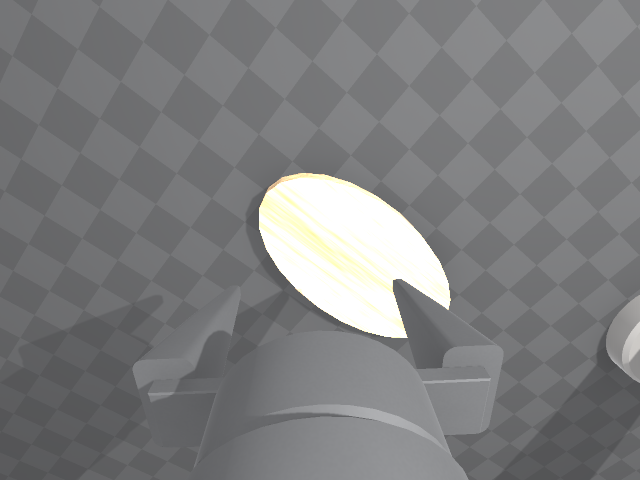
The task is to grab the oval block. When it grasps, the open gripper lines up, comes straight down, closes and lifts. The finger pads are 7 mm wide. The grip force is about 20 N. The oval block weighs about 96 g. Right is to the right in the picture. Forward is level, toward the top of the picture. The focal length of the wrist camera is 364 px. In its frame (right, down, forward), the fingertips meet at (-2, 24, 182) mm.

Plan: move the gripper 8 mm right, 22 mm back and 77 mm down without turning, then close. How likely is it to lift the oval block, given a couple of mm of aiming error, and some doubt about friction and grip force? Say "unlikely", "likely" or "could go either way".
unlikely

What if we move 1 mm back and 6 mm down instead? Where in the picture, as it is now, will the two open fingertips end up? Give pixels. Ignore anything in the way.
(242, 286) and (390, 280)

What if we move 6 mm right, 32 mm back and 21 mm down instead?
(260, 319) and (390, 314)
